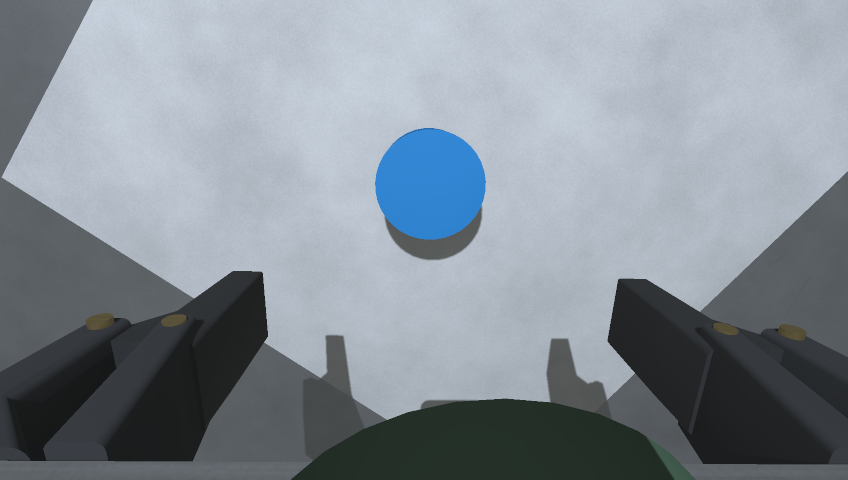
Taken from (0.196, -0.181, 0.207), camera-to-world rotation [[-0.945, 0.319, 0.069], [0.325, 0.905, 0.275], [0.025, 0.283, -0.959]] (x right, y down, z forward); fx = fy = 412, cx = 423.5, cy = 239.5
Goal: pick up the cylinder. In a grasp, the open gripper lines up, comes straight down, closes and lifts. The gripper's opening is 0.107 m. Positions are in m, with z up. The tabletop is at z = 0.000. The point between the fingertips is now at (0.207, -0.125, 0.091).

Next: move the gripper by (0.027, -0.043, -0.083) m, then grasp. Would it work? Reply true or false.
false

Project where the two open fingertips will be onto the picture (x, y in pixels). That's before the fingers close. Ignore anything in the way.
(234, 168) and (460, 174)

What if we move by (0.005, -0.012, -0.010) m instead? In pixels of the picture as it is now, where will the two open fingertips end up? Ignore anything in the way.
(246, 263) and (577, 270)

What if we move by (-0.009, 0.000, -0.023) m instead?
(311, 269) and (607, 275)

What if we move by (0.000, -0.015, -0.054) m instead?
(294, 218) and (547, 224)
